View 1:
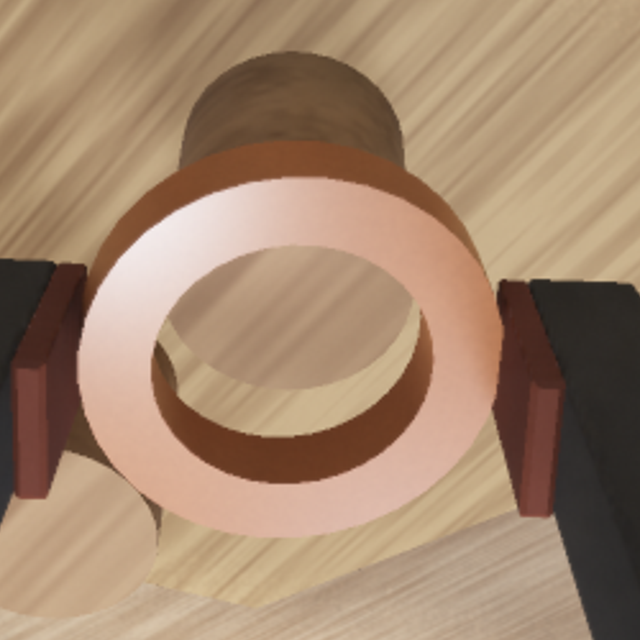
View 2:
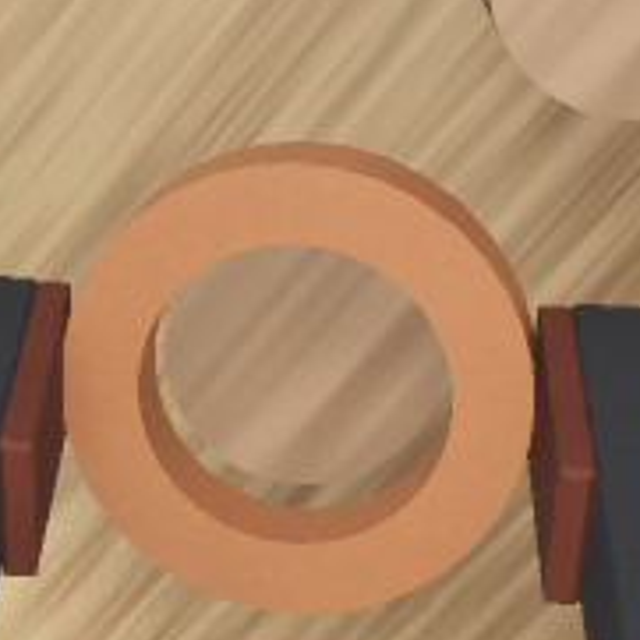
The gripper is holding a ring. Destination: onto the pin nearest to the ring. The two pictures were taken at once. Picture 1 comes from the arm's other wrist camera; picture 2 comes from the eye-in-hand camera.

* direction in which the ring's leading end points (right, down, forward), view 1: [-0.09, -0.52, 0.85]
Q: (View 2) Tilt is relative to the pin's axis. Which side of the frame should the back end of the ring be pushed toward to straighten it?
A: Right
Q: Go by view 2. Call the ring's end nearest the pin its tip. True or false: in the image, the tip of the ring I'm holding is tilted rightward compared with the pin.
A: True
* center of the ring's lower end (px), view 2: (305, 367)
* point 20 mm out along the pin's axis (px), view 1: (281, 427)
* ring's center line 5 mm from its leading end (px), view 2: (297, 388)
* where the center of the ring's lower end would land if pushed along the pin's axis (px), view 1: (287, 289)
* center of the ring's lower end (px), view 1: (286, 325)
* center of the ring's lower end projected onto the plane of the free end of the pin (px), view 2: (306, 347)
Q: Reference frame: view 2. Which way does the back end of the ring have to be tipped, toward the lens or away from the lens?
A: Toward the lens
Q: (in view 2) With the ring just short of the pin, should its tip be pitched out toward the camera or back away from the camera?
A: Back away from the camera
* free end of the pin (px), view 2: (306, 349)
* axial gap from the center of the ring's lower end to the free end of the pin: 5.6 mm
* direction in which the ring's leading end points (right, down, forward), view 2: [0.14, -0.38, 0.91]
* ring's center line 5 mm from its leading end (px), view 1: (291, 356)
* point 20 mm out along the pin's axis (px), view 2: (303, 425)
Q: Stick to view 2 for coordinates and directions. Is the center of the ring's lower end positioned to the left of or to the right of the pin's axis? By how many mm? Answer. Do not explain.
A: 0.0 mm
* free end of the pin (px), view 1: (287, 288)
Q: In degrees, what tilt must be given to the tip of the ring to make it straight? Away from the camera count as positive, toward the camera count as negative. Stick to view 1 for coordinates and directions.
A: -3°
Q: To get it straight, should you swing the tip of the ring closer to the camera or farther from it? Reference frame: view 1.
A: closer
